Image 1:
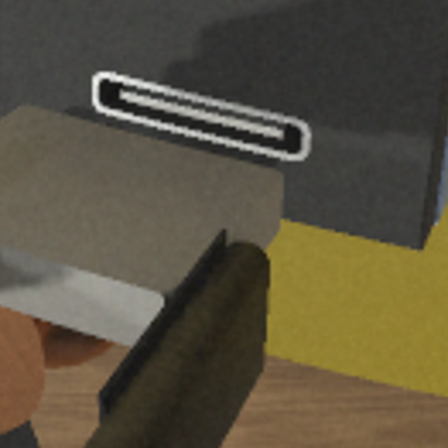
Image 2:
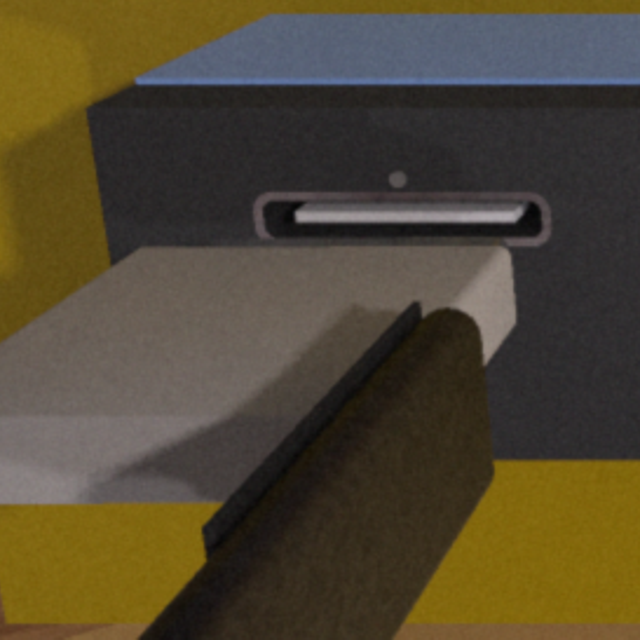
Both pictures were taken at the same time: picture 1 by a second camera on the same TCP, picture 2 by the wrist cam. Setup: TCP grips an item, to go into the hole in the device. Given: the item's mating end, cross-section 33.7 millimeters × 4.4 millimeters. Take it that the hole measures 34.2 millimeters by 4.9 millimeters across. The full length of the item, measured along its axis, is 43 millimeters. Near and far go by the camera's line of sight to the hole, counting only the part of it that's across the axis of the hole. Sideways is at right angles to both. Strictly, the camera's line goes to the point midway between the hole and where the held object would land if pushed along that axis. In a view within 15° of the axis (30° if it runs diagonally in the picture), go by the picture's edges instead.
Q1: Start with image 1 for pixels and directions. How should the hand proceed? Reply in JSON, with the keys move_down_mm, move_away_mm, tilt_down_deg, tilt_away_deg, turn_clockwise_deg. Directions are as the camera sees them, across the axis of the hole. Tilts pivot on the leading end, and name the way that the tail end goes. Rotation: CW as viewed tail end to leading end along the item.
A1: {"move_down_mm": -0.1, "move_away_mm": 0.0, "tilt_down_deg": 0, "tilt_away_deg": 0, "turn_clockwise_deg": 0}
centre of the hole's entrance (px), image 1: x=197, y=116
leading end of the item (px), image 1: x=170, y=143
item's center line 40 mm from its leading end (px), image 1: x=41, y=271
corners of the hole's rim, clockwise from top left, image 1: x=98, y=76, x=304, y=126, x=301, y=156, x=97, y=105
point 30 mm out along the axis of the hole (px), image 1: x=115, y=198
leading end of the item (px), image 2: x=363, y=254
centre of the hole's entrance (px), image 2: x=402, y=219
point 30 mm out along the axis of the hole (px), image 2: x=280, y=331
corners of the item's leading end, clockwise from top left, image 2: x=213, y=237, x=508, y=236, x=511, y=271, x=218, y=272
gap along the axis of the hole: 10.9 mm
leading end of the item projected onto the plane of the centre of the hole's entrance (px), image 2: x=402, y=218
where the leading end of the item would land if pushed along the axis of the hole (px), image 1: x=197, y=117

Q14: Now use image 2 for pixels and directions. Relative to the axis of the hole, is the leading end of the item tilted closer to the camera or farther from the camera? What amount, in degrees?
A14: 0°
